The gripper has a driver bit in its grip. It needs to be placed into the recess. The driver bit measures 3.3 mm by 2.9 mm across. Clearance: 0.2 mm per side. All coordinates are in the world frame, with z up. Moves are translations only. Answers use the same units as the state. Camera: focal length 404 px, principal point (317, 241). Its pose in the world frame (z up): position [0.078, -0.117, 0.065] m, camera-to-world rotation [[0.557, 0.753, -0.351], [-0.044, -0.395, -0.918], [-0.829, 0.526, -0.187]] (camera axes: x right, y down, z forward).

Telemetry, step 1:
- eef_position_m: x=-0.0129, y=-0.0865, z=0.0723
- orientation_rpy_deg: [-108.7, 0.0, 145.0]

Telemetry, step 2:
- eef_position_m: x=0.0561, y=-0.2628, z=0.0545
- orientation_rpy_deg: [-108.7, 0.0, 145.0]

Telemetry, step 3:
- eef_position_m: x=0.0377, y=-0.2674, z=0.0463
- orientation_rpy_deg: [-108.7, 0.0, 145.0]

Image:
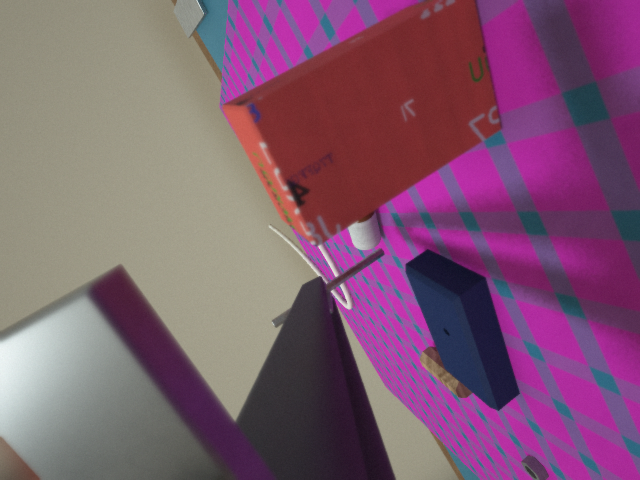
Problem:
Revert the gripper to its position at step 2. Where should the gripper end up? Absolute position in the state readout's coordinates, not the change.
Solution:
x=0.0561, y=-0.2628, z=0.0545
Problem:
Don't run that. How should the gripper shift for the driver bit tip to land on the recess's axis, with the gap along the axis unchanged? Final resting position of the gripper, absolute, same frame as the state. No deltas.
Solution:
x=0.0756, y=-0.2783, z=0.0463
